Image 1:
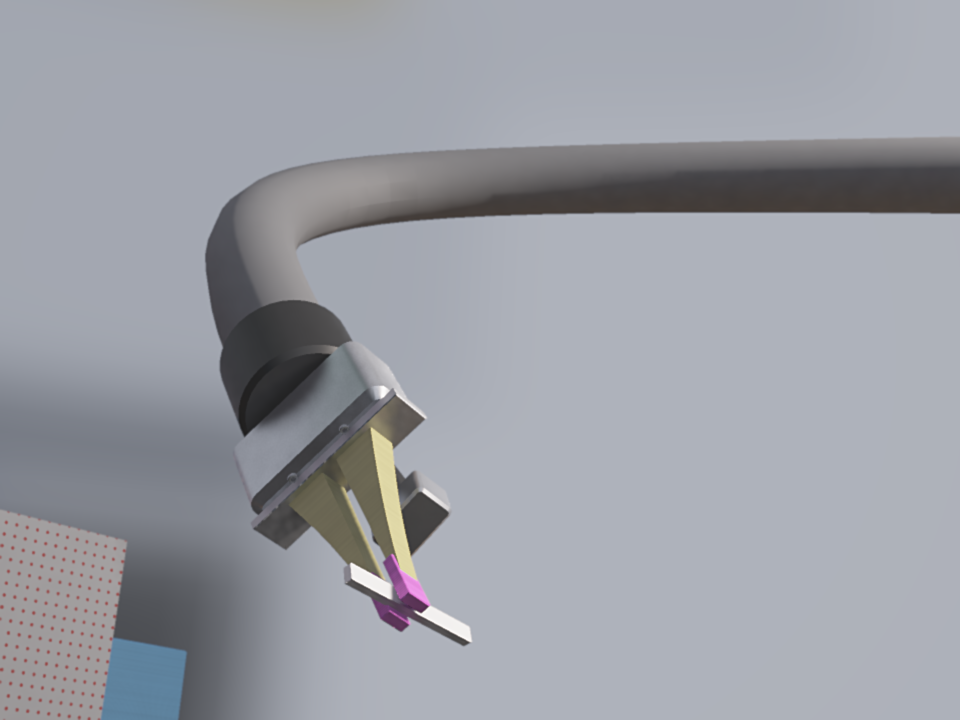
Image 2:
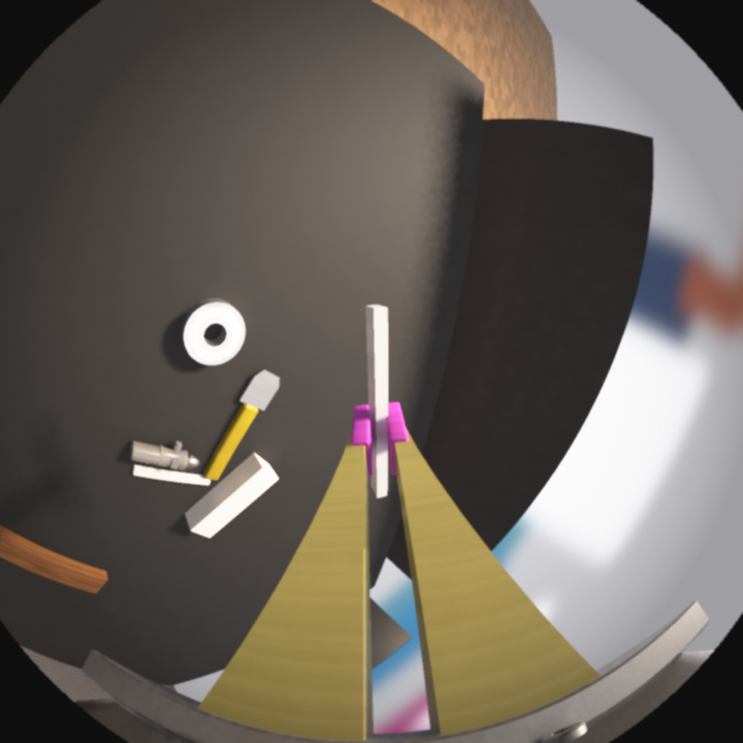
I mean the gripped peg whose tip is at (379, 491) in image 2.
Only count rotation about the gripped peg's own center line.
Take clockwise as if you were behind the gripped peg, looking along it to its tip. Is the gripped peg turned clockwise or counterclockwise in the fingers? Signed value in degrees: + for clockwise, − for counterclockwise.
-18
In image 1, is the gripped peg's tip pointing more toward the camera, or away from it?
toward
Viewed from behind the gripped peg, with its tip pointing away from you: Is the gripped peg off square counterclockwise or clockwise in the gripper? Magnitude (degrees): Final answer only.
counterclockwise, 18°
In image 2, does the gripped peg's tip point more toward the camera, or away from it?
away
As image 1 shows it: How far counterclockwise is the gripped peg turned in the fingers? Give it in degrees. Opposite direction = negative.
-18
